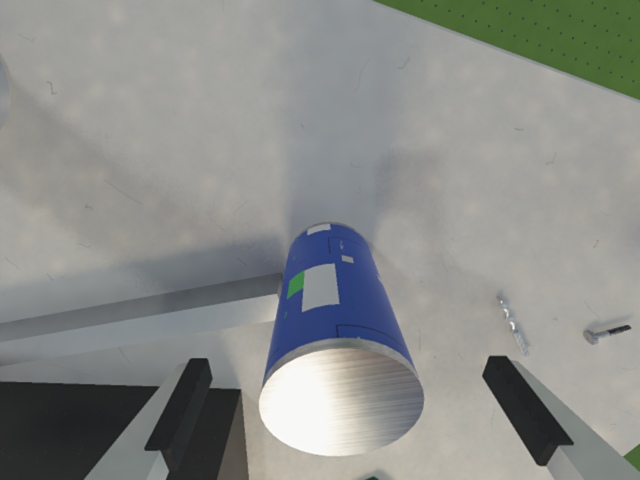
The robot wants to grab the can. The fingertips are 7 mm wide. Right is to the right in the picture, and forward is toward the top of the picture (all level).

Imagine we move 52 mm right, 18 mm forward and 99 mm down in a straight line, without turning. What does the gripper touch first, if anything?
Nothing
